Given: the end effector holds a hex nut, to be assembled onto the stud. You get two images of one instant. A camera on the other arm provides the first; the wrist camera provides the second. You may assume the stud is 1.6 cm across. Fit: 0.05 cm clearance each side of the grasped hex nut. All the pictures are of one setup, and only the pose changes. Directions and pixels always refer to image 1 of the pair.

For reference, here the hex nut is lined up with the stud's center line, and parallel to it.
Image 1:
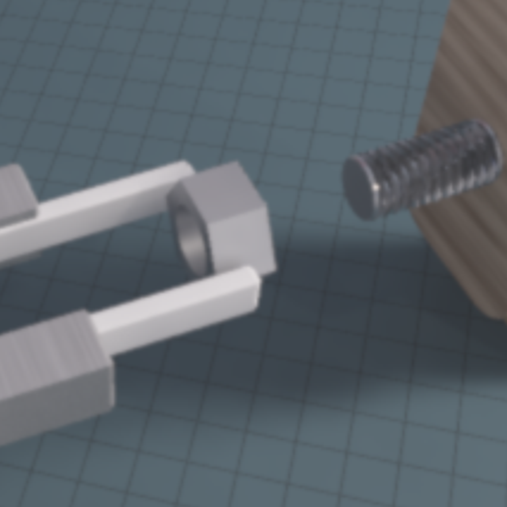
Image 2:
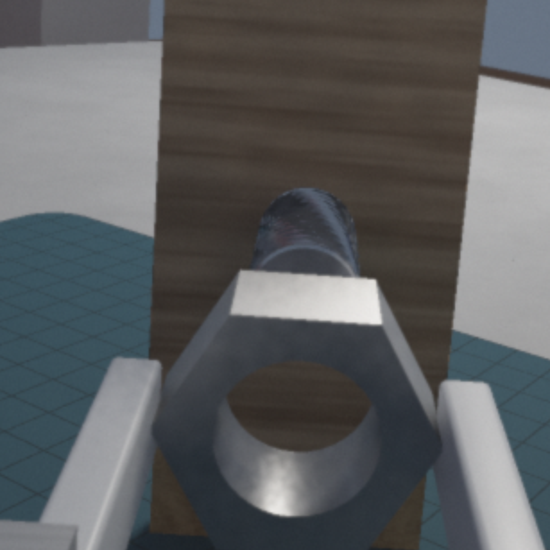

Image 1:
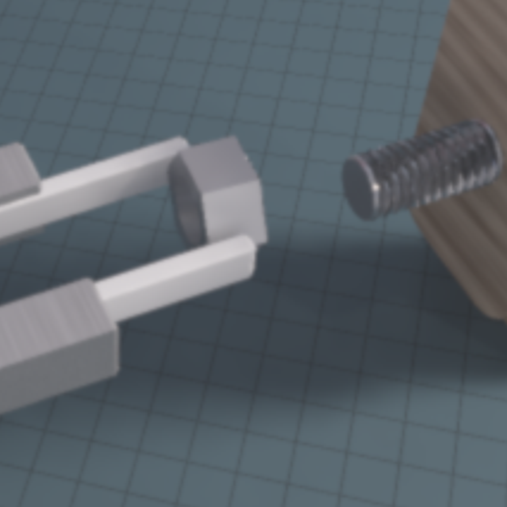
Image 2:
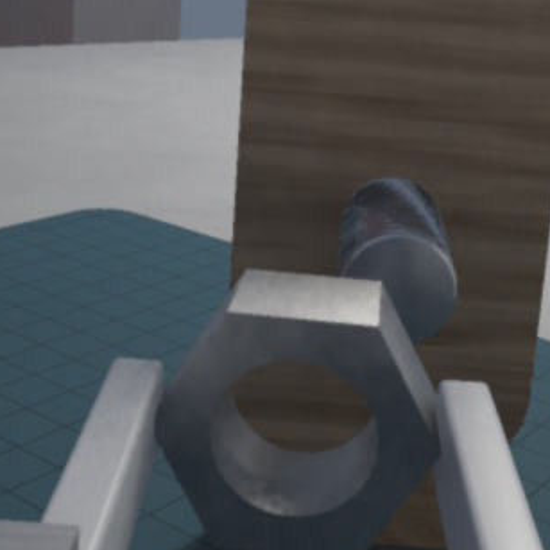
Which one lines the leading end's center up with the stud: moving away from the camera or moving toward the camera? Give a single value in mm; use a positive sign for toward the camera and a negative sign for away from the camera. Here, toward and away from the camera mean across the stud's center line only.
10

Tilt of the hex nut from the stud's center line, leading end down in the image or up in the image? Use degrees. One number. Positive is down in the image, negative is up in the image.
2

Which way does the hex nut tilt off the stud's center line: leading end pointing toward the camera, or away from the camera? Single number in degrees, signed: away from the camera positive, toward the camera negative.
-2

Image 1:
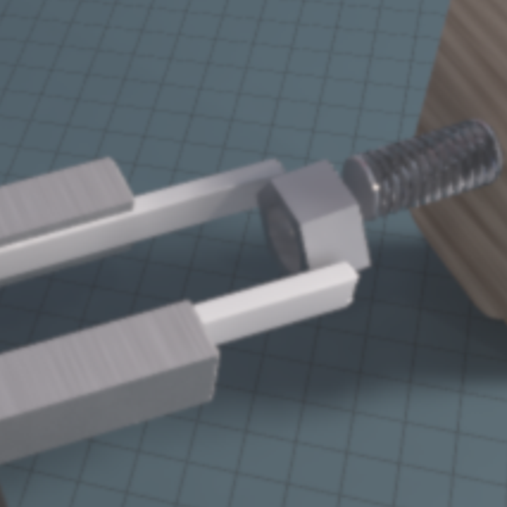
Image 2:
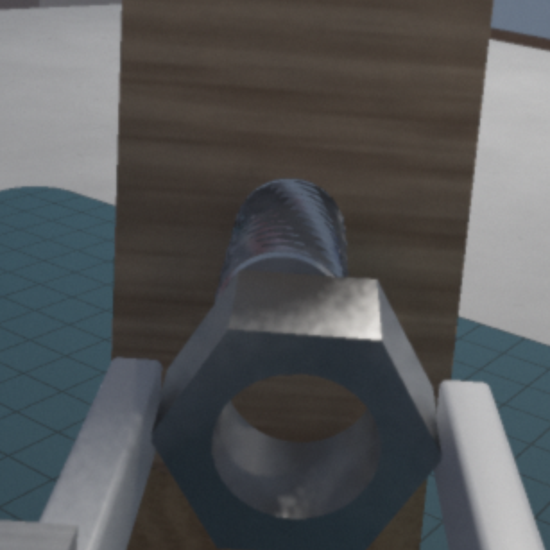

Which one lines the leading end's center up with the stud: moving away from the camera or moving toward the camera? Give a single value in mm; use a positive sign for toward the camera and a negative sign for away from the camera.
2

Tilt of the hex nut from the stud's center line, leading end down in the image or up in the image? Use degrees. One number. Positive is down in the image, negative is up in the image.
-3

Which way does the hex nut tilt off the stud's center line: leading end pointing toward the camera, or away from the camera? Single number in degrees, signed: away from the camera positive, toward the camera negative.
-4

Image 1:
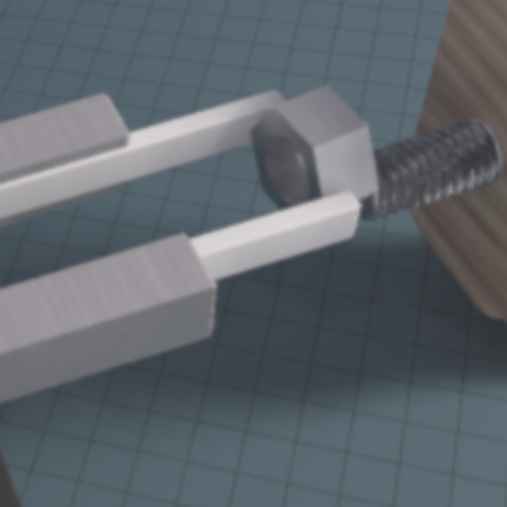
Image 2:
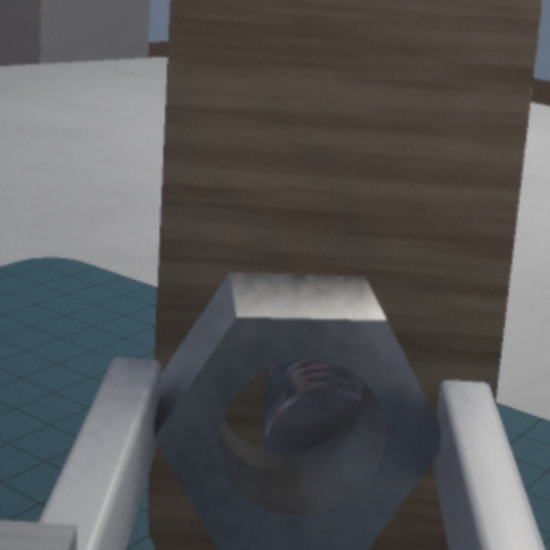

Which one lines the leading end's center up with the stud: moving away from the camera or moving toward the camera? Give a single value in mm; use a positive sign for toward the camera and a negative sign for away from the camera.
-4

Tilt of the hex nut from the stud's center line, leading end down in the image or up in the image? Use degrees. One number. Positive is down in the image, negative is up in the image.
-5

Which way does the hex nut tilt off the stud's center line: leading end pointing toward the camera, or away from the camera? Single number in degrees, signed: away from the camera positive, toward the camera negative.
5

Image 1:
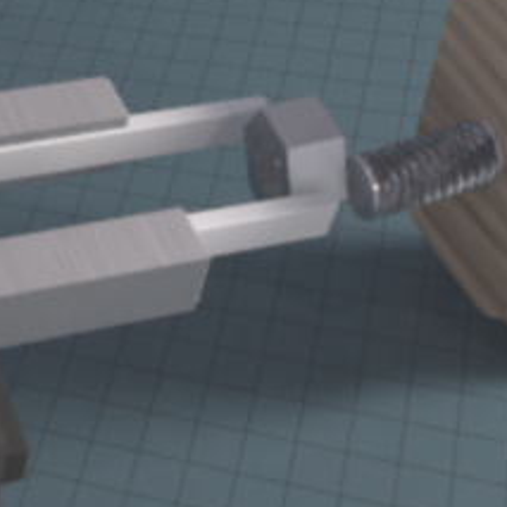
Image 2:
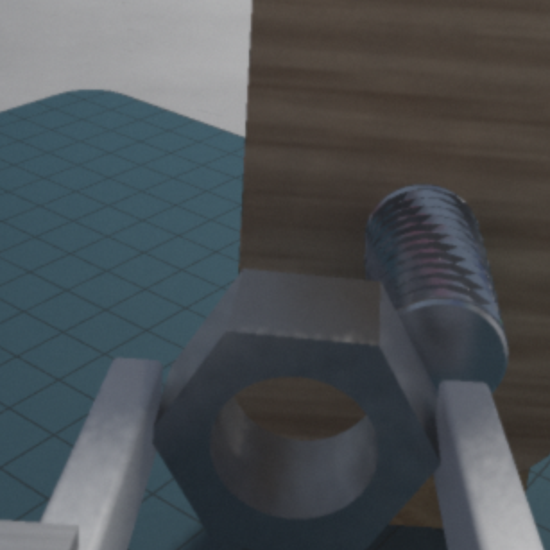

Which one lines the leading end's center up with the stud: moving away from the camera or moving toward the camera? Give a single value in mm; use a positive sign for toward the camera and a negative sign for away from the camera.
12

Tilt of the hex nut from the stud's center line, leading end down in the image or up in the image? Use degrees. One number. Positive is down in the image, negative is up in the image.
3

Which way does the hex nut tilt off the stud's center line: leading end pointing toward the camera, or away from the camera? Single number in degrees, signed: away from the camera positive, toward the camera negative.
0
